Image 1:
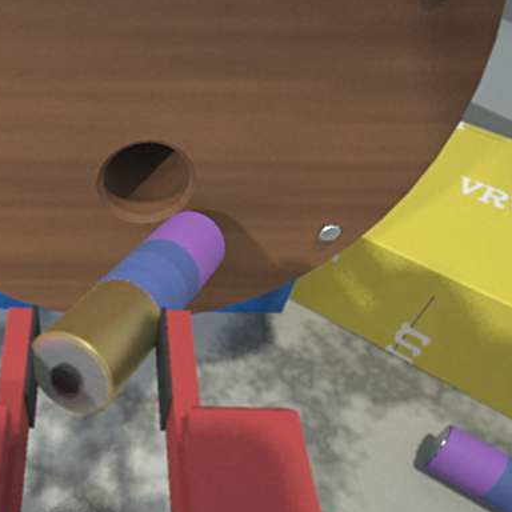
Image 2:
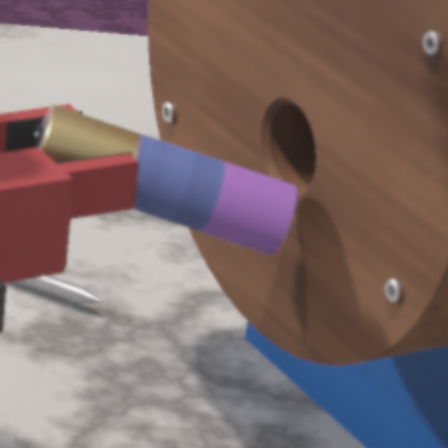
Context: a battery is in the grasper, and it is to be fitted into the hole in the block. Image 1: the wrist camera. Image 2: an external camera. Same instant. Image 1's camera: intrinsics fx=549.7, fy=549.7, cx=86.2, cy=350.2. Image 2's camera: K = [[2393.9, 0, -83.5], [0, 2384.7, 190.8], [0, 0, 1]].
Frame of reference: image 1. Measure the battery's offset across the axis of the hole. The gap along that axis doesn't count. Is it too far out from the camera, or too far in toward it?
Too far out from the camera, 12.1 mm.
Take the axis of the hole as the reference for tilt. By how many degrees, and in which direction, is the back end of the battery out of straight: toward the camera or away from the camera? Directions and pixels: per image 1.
22°, toward the camera
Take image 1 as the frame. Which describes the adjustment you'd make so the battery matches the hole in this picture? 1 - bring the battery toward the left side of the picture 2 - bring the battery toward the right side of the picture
1
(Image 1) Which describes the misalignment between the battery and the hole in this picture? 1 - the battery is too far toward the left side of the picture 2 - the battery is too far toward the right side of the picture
2
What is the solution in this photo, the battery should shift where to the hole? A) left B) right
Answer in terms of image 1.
A
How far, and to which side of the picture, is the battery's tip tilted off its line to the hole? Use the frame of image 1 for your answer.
24° to the right
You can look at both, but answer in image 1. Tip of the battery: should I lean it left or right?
Left.
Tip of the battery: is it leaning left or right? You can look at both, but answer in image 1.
Right.
